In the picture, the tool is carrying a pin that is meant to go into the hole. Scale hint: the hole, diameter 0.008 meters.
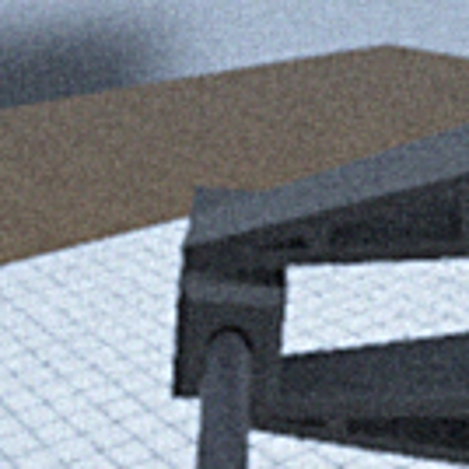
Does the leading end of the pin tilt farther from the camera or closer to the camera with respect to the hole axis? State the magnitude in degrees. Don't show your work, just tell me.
2° closer
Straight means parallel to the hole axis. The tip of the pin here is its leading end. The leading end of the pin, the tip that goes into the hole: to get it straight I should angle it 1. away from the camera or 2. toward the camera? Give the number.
1
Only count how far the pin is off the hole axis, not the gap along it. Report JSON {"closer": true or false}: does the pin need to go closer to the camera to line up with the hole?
{"closer": false}
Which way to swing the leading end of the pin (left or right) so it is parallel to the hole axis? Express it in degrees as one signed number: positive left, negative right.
-1
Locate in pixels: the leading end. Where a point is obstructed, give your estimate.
(227, 346)
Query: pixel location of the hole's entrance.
(228, 348)
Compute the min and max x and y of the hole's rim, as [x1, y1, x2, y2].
[205, 328, 251, 368]
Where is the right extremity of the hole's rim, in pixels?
(251, 350)
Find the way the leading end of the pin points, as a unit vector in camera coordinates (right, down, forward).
[0.07, -0.38, 0.92]
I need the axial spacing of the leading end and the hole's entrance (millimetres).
8
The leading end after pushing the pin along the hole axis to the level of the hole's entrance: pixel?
(229, 325)
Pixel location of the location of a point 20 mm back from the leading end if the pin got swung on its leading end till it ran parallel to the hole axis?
(223, 409)
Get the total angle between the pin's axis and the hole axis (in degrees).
2
